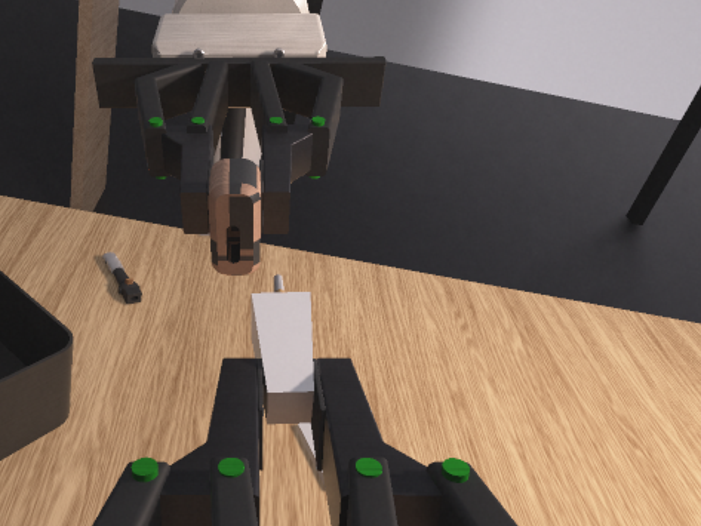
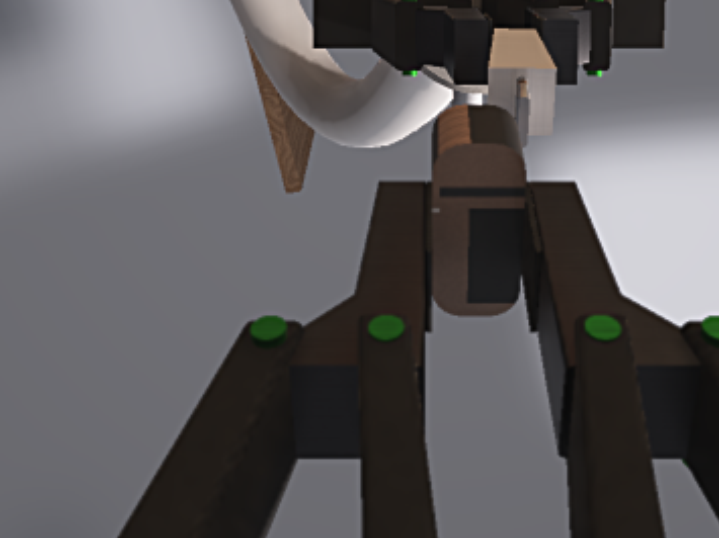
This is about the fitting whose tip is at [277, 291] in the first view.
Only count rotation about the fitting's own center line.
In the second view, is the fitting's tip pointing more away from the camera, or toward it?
Toward

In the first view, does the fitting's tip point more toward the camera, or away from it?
Away
